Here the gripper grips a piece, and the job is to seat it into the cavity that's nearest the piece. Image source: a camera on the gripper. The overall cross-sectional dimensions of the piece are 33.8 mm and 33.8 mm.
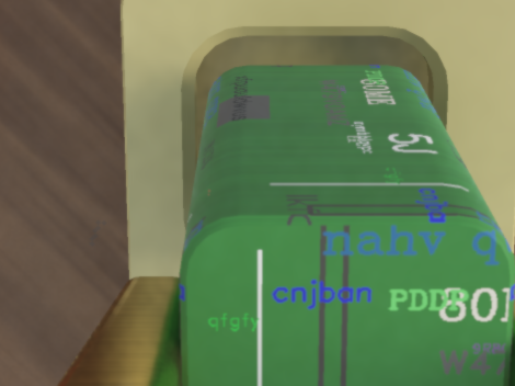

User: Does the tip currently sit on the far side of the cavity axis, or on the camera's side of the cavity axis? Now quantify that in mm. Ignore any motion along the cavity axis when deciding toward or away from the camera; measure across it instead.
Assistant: far side, 1 mm
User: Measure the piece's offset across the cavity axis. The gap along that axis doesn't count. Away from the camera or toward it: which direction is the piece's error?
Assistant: Away from the camera.
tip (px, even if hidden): (315, 168)
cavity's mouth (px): (313, 155)
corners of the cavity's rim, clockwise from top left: (192, 38), (437, 38), (428, 265), (196, 265)
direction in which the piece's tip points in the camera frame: [0.00, -0.26, 0.97]
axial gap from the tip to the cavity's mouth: 3 mm
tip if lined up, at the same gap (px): (314, 161)
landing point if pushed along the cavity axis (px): (314, 161)
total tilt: 0.0°
